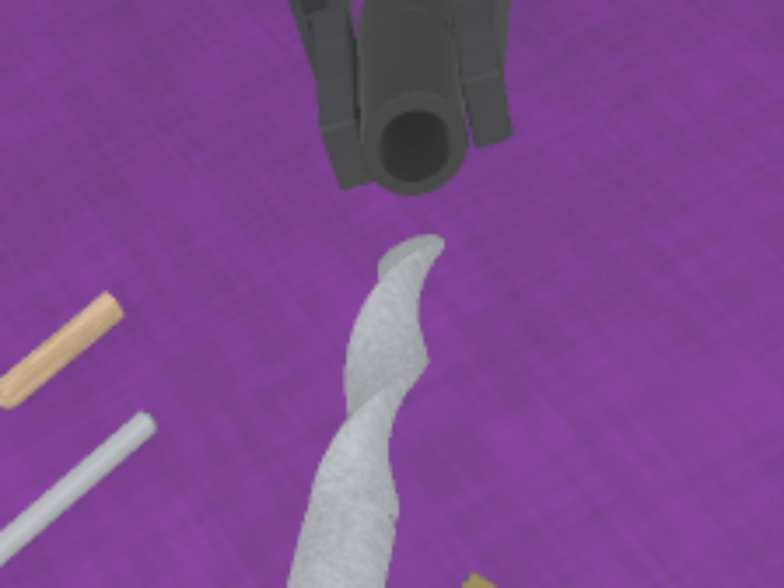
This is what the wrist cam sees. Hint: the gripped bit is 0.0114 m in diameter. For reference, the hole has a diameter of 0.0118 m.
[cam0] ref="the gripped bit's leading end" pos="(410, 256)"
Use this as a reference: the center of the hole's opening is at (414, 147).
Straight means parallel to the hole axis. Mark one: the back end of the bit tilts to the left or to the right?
left
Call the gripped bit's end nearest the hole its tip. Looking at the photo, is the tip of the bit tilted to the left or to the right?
To the right.
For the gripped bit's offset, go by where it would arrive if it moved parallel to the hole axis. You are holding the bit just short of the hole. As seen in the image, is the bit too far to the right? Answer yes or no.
No
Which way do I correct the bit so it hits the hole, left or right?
right
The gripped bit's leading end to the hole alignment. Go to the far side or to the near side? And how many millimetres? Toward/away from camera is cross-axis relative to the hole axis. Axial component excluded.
1 mm to the near side
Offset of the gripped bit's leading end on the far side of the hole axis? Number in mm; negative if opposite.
1
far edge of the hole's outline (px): (417, 181)
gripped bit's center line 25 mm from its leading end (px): (384, 369)
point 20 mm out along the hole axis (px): (420, 222)
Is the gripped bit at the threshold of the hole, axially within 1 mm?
no
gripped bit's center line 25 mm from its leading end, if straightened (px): (418, 370)
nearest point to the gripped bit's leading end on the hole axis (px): (422, 251)
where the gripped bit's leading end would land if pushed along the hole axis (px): (403, 152)
